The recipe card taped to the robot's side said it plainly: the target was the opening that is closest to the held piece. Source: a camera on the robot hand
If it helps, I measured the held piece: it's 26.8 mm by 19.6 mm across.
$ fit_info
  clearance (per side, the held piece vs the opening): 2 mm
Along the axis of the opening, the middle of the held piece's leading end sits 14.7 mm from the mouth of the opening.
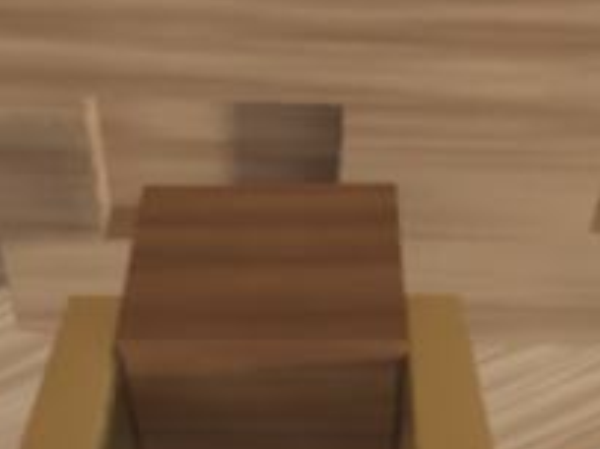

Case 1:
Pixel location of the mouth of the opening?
[217, 175]

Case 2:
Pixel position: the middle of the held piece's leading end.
[273, 242]

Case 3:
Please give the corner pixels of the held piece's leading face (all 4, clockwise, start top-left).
[154, 184], [386, 184], [381, 294], [170, 295]

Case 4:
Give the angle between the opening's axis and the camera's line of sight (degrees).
42.1 degrees

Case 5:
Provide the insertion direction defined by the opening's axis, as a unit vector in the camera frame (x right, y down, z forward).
[0.00, -0.65, 0.76]

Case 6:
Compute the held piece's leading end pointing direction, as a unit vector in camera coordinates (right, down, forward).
[0.00, -0.65, 0.76]

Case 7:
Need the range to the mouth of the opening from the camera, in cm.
13.3 cm

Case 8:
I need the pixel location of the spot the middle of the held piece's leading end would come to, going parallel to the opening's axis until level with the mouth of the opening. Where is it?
[278, 157]

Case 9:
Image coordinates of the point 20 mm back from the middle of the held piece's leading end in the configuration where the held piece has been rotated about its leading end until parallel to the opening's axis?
[264, 387]

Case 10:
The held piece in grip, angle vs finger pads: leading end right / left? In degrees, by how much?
0.0 degrees

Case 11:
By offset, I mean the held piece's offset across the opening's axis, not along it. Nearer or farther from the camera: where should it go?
farther

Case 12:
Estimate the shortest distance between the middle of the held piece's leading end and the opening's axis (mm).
8.3 mm
